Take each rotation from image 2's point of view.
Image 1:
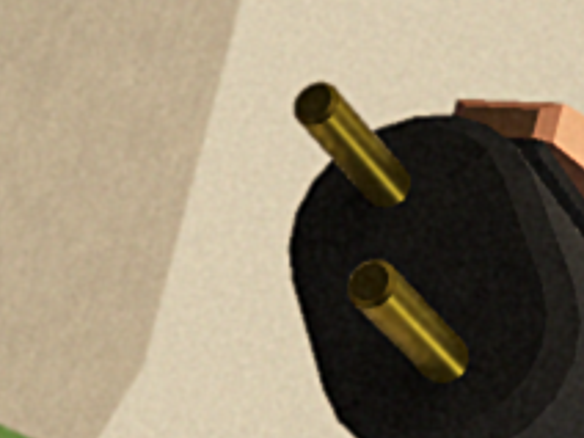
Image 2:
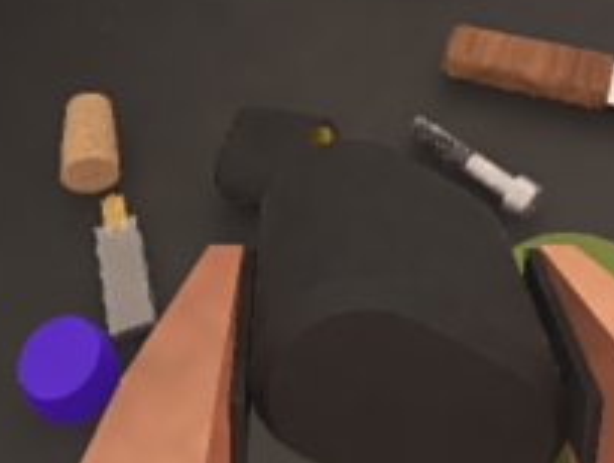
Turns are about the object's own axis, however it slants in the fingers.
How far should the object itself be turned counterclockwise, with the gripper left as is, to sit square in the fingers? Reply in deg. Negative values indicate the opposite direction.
31.4
